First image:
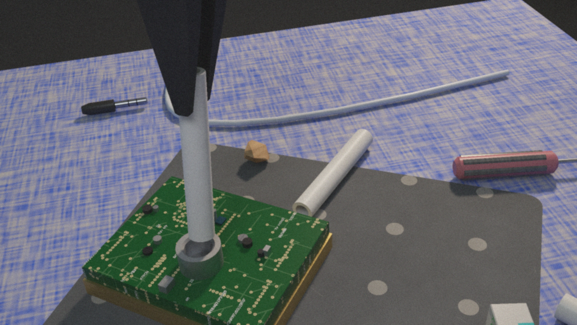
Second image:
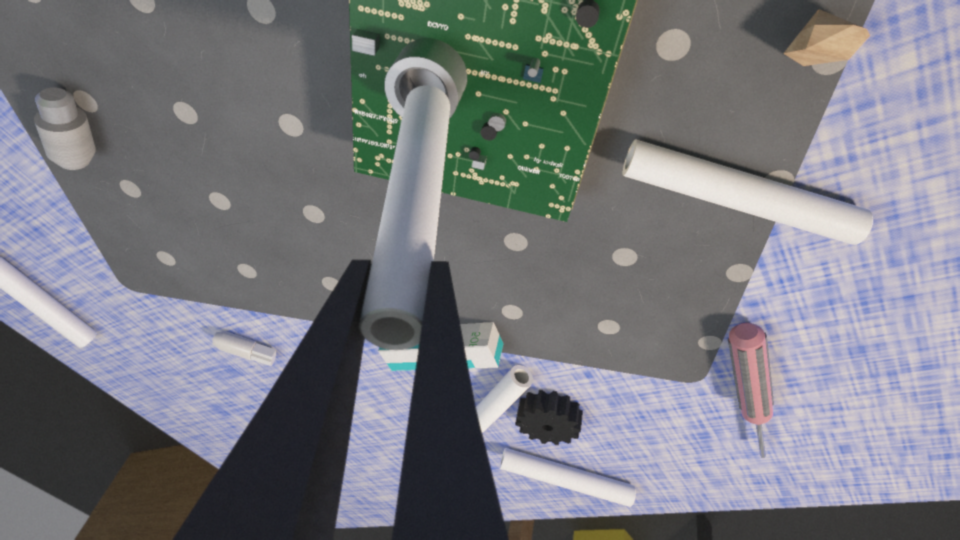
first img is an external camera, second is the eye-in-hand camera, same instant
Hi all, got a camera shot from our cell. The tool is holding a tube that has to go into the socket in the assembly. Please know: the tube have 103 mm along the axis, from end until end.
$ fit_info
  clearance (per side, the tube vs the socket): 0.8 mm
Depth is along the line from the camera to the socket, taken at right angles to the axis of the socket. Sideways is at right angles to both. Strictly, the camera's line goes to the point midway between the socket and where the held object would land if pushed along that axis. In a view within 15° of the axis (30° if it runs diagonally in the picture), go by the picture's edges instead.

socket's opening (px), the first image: [198, 245]
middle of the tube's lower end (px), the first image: [201, 234]
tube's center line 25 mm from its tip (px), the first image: [199, 198]
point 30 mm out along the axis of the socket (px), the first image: [190, 208]
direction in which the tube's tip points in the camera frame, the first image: [-0.01, 0.89, 0.46]
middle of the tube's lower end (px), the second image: [427, 105]
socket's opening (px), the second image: [421, 93]
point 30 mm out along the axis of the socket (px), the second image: [396, 138]
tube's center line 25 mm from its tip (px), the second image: [421, 145]
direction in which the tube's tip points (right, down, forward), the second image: [0.02, -0.71, 0.71]
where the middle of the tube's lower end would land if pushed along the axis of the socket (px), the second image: [432, 97]
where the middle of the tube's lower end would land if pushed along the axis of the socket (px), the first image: [203, 241]

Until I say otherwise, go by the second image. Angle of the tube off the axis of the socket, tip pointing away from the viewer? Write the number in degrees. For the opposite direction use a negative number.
5

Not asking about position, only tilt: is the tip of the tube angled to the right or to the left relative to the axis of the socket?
left

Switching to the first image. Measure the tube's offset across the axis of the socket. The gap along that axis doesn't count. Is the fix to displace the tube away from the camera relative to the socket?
No

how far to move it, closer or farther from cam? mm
closer, 2.6 mm

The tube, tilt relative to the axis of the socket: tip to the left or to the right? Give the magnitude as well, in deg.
6 degrees left
